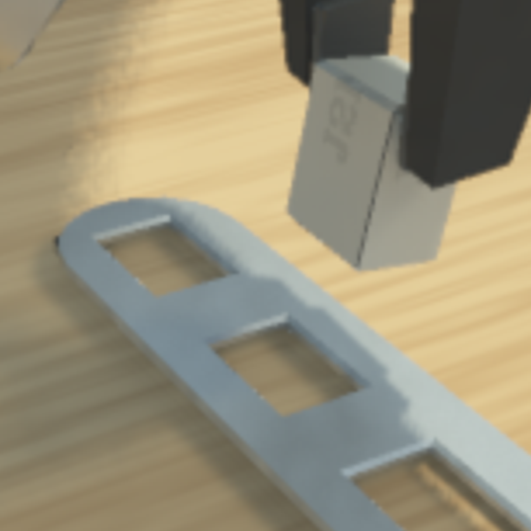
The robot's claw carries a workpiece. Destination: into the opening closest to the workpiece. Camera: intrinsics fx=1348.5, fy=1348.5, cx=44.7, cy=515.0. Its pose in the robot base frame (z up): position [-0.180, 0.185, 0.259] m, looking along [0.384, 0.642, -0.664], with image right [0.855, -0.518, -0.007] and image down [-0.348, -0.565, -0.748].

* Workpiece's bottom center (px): (357, 241)
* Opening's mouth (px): (285, 362)
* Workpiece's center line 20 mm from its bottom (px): (389, 108)
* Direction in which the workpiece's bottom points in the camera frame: [-0.08, 0.80, 0.60]
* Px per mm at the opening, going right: 6.6
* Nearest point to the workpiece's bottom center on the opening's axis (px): (299, 257)
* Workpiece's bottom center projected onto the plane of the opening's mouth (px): (340, 346)
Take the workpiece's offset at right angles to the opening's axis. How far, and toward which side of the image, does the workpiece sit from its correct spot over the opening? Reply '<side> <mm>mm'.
right 8mm
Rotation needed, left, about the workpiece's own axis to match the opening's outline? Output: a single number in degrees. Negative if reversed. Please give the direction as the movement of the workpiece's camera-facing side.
-4
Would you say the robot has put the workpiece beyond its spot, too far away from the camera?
Yes
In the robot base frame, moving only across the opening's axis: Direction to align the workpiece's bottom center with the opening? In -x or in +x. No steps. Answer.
-x
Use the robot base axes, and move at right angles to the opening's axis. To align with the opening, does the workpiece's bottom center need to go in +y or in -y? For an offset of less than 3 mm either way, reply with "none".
none
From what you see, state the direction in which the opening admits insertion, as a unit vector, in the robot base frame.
[0.00, 0.00, -1.00]
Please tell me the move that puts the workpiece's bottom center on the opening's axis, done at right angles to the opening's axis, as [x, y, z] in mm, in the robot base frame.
[-10.1, 1.1, 0.0]
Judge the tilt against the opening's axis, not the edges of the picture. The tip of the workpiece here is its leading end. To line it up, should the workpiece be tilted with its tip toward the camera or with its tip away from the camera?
Tilt it 6° with its tip away from the camera.
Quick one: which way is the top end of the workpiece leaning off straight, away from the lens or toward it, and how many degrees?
Away from the lens, 6°
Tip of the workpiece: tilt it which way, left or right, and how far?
4° to the right
